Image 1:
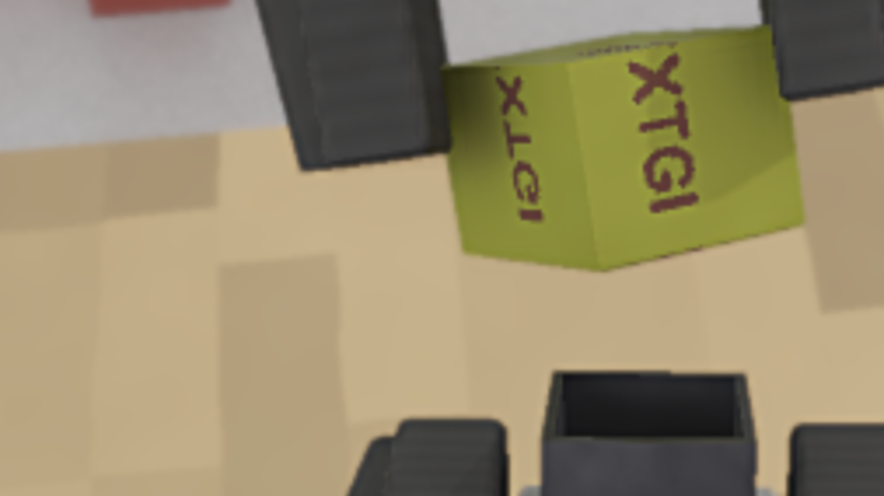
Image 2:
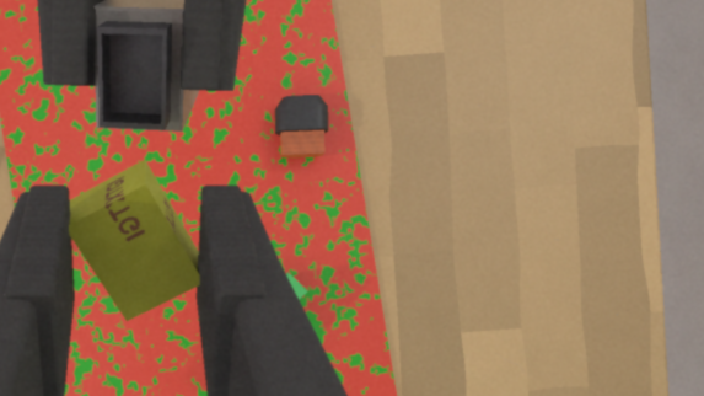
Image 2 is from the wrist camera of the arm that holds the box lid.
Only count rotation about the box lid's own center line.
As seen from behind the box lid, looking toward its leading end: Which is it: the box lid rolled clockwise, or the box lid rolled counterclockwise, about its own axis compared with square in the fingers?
counterclockwise

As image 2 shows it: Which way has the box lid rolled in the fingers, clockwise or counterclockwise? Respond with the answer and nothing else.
counterclockwise

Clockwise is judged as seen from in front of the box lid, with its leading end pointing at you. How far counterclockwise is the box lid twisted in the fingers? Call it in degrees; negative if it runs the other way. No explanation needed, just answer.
-30
